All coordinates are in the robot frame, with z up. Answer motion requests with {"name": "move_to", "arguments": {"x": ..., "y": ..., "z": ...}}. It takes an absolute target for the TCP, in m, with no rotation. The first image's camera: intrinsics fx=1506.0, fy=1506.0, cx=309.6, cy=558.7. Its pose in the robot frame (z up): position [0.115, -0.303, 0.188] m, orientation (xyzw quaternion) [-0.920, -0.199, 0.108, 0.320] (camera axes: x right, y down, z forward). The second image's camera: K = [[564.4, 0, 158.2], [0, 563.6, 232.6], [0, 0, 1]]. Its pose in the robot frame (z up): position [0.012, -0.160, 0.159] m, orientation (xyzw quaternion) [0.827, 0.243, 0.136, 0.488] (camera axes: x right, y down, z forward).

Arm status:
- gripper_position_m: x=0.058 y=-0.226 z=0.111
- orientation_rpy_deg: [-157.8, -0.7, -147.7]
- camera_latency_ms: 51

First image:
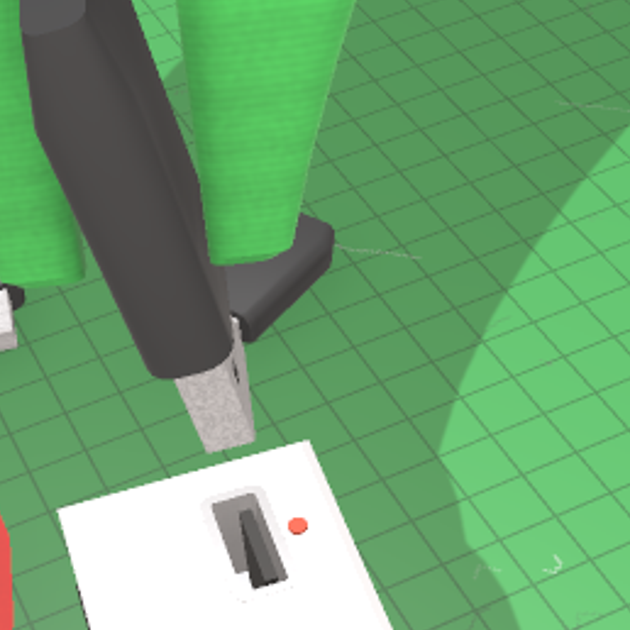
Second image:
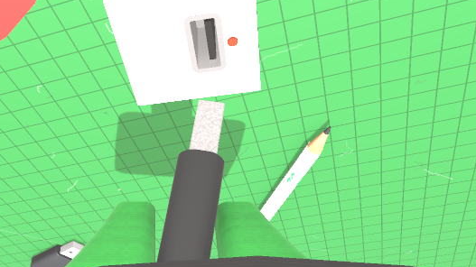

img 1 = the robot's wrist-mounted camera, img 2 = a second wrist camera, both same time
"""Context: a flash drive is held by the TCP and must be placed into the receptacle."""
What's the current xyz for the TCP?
x=0.058 y=-0.226 z=0.111

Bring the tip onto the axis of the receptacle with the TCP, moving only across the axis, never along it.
{"name": "move_to", "arguments": {"x": 0.058, "y": -0.226, "z": 0.111}}
